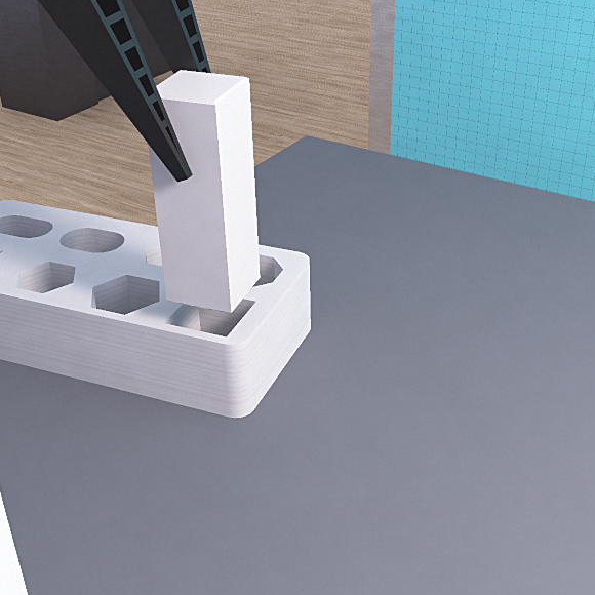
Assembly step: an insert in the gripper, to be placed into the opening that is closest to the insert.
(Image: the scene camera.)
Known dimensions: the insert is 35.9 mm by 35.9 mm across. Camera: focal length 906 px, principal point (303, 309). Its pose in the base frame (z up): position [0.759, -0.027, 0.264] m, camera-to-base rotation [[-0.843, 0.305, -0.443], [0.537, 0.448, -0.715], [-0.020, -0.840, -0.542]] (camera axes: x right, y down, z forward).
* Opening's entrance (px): (210, 312)
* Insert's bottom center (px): (214, 290)
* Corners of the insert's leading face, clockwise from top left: (199, 269), (257, 280), (230, 313), (170, 301)
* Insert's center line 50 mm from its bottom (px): (206, 202)
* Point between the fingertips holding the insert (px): (205, 161)
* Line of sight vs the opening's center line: 57.4°
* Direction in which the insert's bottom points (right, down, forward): [0.02, 0.84, 0.54]
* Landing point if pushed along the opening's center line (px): (216, 315)
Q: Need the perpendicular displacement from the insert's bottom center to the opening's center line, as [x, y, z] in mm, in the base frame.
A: [0.7, -4.9, 0.0]
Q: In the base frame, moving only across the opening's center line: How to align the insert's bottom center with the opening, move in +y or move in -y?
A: -y
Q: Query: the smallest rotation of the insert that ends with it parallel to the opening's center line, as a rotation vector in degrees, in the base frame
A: [0, 0, 0]
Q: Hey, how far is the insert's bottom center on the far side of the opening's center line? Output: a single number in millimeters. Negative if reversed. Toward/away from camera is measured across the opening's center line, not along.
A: -4.2
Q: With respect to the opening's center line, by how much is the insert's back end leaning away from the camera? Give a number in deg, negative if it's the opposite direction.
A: 0.0
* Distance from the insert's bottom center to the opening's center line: 5.0 mm
